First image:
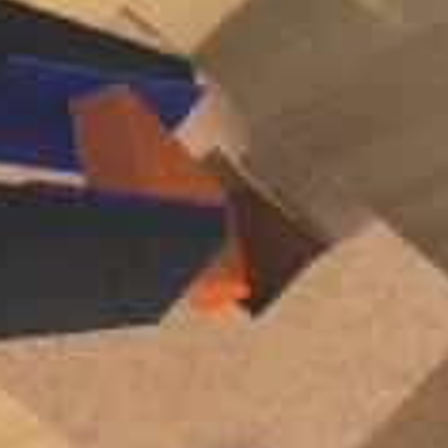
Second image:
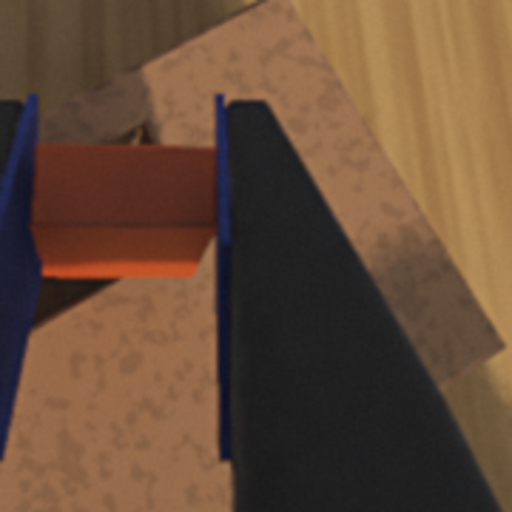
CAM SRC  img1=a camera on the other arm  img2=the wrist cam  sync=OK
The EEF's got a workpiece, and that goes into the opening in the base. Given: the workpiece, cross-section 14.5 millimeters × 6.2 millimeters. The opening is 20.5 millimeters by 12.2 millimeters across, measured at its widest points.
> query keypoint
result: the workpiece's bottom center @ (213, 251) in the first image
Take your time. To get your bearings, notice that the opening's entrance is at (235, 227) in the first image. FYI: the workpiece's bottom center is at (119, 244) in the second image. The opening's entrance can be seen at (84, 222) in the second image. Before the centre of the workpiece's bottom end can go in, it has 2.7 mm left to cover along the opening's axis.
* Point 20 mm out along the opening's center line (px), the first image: (174, 161)
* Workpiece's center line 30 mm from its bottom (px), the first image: (107, 146)
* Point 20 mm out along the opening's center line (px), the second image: (89, 178)
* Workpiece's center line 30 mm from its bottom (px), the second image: (125, 185)
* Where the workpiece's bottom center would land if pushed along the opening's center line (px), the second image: (117, 248)
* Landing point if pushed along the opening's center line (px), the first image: (221, 260)

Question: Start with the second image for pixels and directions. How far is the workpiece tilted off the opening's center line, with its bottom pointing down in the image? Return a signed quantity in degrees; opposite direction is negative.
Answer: -1

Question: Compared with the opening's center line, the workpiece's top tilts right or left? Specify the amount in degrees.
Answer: Left, 2°

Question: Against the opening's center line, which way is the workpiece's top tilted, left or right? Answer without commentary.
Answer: Left

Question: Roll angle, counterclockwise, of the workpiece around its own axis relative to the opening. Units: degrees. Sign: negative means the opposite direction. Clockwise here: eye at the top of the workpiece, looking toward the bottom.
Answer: -30

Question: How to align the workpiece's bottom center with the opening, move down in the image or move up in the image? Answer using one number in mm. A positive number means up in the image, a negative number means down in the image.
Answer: 2

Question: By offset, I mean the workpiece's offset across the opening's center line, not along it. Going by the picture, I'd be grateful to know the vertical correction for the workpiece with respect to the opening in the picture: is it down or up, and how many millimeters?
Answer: Up, 2 mm

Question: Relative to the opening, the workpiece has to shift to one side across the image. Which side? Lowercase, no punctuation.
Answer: left

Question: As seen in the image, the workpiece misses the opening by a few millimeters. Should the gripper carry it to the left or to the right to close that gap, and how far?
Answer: To the left, 3 mm
